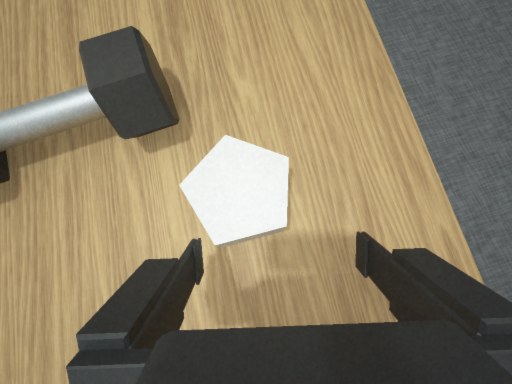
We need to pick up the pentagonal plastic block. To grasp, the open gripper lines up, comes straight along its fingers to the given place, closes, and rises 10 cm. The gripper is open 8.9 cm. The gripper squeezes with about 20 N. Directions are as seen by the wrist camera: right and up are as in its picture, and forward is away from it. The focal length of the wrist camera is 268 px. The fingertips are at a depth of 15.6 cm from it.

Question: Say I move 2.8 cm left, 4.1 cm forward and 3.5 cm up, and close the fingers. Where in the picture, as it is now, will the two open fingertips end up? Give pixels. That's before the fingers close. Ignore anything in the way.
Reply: [175, 194] and [296, 188]

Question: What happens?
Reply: It's held firmly, and lifts cleanly.

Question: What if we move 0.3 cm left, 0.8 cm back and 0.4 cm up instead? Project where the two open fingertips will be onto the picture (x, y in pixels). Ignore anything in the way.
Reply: [195, 251] and [356, 245]

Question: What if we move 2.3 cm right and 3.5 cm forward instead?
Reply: [245, 243] and [369, 238]

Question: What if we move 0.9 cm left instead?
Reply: [187, 255] and [340, 248]

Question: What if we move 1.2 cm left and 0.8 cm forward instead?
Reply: [186, 252] and [331, 246]

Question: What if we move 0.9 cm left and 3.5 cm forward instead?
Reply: [200, 243] and [324, 238]
